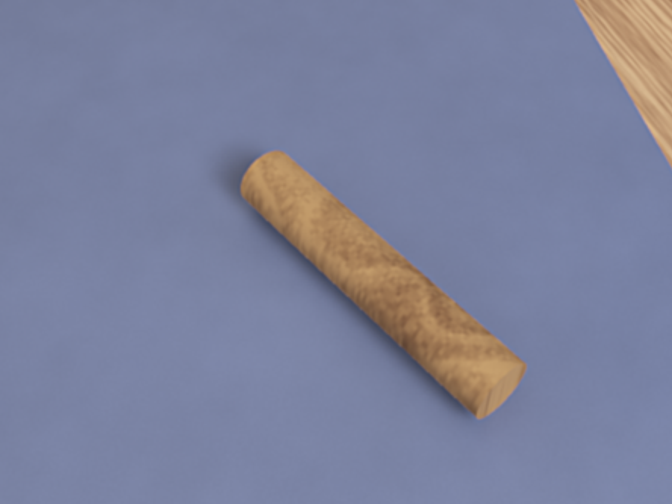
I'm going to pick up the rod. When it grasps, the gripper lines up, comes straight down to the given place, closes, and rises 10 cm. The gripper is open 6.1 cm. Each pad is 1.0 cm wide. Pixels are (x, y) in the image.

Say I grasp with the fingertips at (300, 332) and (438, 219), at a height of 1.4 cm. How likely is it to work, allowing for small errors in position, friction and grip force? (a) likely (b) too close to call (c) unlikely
b
